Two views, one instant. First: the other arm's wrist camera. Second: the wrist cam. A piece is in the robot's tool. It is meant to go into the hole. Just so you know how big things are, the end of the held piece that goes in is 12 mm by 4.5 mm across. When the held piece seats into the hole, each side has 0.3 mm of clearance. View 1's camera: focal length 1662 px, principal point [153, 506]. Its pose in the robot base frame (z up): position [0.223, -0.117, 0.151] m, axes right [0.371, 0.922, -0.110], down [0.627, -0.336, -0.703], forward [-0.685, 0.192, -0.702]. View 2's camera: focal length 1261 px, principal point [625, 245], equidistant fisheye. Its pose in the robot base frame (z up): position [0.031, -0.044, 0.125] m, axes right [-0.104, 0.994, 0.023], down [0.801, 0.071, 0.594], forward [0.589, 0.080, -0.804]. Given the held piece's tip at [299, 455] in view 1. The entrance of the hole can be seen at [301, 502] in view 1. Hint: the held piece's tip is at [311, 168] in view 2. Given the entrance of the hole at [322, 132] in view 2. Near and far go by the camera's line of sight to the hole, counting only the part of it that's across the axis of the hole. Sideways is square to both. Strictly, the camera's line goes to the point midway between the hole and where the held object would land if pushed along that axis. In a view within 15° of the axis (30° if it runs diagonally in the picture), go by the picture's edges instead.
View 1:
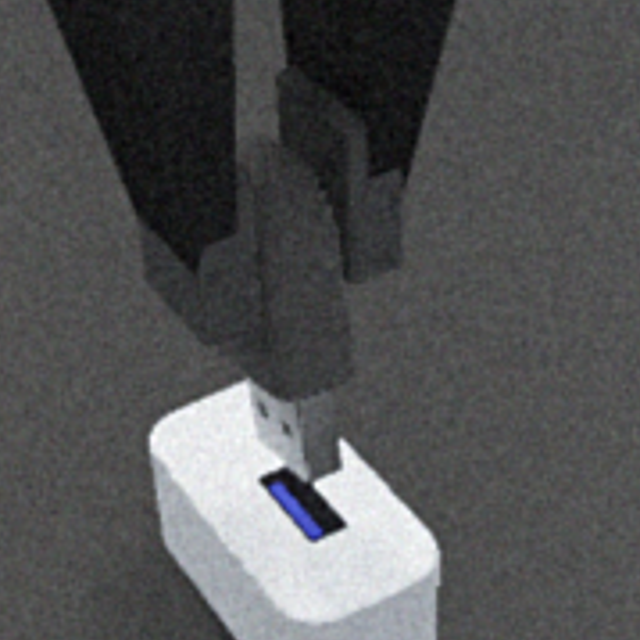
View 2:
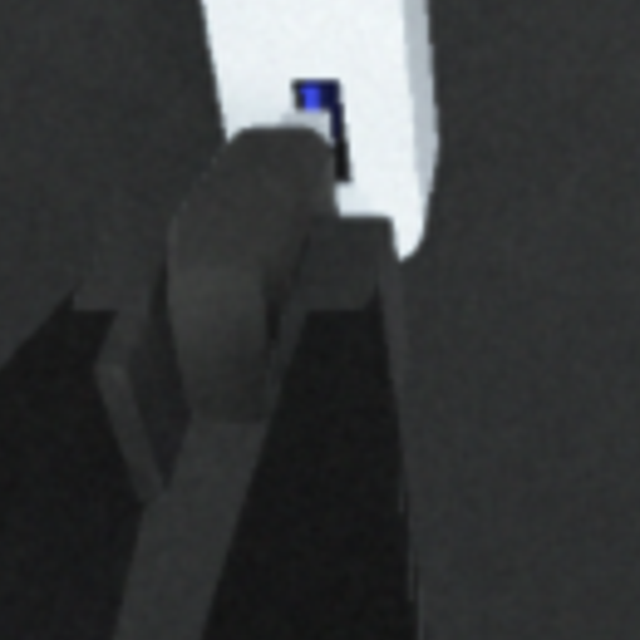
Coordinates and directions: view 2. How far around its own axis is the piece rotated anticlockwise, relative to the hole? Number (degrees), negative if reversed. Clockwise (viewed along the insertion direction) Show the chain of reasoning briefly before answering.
Across its leading end, its midline runs from [289, 169] to [334, 168]
Matched to the hole, that would run from [289, 169] to [334, 168]
So it's rolled about 0°
=> 0

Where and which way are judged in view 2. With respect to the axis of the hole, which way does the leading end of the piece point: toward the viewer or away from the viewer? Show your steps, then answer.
If it were straight, the piece would be seen about 35° from end-on
It's seen about 24° from end-on
Its tail end leans 35 - 24 = 11° toward the viewer, so its leading end points away from the viewer
=> Away

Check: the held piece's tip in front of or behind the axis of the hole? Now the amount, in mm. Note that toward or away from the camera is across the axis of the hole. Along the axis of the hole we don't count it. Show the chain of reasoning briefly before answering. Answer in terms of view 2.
View 2: leading end at [311, 168], hole at [322, 132]
View 1: leading end at [299, 455], hole at [301, 502]
Let g be the gap along the axis, d the offset away from view 2's camera, and s the offset to the right in view 2
s ≈ 0.1 mm
In view 2 it looks 3.6 mm out along the axis: 0.55 g + 0.84 d = 3.6
In view 1 it looks 5.1 mm out along the axis: 0.71 g - 0.7 d + 0.07 s = 5.1
Solving: g = 6.9 mm, d = -0.2 mm
=> In front, 0.2 mm
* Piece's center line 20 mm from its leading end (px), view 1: [273, 295]
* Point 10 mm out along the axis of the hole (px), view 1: [297, 437]
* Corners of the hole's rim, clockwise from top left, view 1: [254, 478], [292, 461], [351, 526], [311, 545]
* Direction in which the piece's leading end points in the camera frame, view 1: [0.19, 0.81, 0.55]
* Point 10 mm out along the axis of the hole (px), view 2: [304, 187]
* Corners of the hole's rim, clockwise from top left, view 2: [289, 79], [340, 77], [354, 184], [306, 184]
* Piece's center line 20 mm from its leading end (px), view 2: [267, 256]
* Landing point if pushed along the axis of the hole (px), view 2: [324, 131]
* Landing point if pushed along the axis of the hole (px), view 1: [302, 500]

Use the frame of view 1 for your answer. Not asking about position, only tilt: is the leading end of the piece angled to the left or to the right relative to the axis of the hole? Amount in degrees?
Right, 5 deg
